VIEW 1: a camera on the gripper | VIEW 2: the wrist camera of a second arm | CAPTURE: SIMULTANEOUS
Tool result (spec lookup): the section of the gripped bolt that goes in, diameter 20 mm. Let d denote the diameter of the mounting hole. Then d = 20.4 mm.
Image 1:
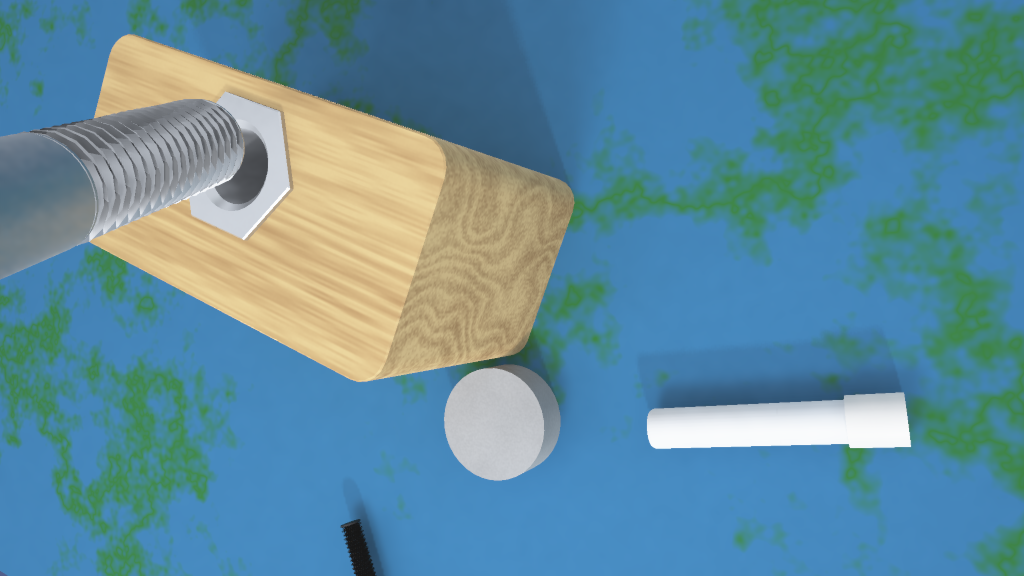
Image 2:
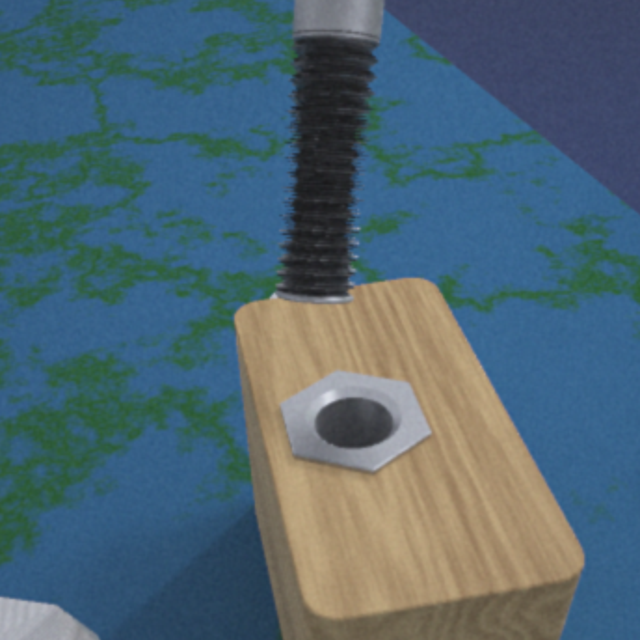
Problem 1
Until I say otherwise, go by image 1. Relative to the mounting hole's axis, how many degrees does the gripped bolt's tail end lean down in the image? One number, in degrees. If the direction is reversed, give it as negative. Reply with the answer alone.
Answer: 15
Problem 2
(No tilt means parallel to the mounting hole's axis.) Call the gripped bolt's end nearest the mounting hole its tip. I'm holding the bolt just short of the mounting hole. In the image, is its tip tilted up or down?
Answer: Up
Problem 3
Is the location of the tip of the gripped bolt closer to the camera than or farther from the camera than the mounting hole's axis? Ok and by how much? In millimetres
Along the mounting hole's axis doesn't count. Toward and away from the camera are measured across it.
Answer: closer, 16.7 mm
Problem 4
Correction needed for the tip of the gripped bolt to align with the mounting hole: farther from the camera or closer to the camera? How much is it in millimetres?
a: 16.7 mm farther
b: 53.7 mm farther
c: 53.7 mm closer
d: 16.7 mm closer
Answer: a
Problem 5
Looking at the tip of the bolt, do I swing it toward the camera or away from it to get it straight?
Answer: Toward
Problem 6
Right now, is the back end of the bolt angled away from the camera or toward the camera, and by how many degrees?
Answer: Toward the camera, 23 degrees
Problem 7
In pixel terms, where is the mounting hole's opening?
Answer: (233, 165)
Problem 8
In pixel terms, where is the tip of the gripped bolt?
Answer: (204, 141)
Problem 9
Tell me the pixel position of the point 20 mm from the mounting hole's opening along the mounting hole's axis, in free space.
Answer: (171, 153)
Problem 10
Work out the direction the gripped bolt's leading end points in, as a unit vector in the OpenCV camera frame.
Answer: [0.11, -0.33, 0.94]
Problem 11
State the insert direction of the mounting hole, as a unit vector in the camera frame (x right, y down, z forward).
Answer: [0.43, 0.00, 0.90]
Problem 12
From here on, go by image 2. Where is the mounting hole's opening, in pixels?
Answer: (353, 416)
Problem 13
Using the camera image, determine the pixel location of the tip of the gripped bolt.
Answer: (313, 299)
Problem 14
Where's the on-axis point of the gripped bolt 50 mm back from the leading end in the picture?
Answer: (333, 68)
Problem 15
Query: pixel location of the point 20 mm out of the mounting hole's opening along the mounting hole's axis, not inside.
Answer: (354, 351)
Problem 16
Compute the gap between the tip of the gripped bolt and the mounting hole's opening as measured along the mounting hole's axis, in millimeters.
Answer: 25.7 mm
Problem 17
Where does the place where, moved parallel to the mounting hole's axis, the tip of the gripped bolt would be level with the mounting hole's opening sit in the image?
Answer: (316, 382)
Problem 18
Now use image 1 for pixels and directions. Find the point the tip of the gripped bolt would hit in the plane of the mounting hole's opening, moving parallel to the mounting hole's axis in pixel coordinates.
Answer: (283, 158)
